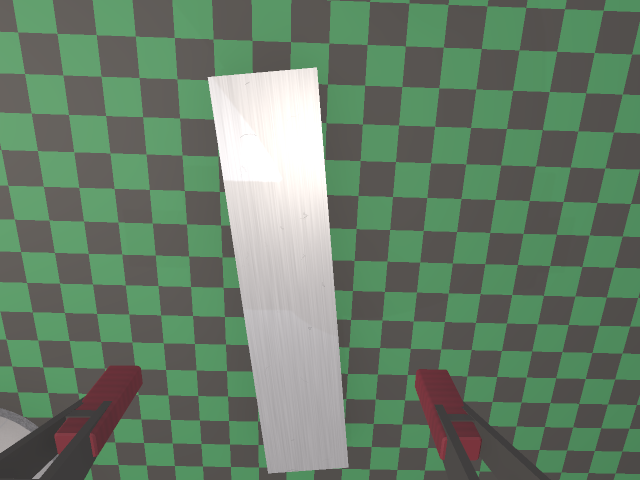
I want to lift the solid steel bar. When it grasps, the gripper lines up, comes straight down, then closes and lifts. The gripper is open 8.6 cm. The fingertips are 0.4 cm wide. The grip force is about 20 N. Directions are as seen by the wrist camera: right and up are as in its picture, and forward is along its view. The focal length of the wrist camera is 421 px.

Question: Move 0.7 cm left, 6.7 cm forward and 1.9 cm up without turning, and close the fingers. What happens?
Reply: It's held firmly, and lifts cleanly.

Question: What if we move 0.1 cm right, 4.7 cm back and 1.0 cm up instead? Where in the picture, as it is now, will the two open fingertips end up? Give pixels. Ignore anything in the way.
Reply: (47, 402) and (471, 406)

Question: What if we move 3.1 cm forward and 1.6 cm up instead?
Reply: (175, 306) and (397, 310)

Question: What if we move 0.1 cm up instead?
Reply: (142, 371) and (415, 375)

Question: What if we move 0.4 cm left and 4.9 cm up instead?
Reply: (130, 218) and (403, 223)

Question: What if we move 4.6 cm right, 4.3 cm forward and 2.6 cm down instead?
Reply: (297, 404) and (501, 406)

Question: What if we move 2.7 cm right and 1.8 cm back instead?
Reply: (213, 395) and (527, 399)
